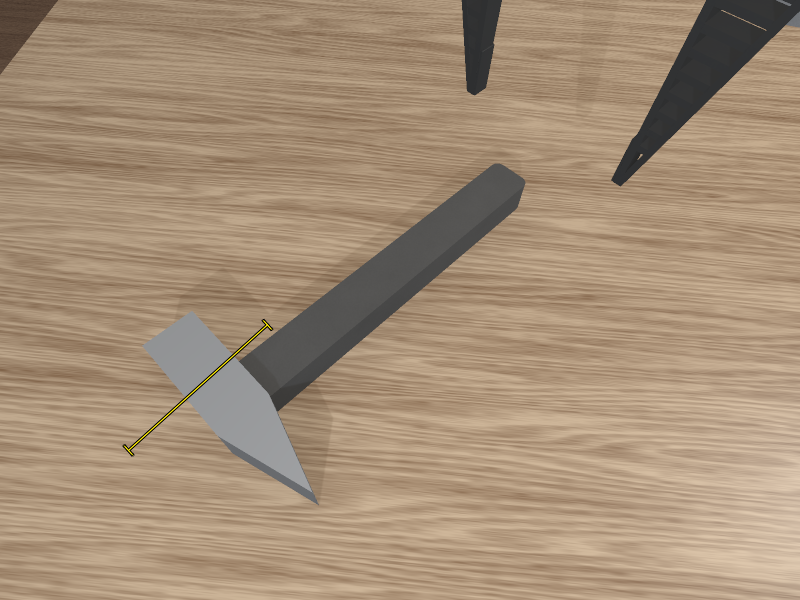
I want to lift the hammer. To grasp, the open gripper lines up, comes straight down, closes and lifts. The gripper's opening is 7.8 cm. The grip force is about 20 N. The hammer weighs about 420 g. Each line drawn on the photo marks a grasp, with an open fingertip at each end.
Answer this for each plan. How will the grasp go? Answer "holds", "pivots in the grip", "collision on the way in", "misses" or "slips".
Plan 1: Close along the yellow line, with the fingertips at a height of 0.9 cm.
holds
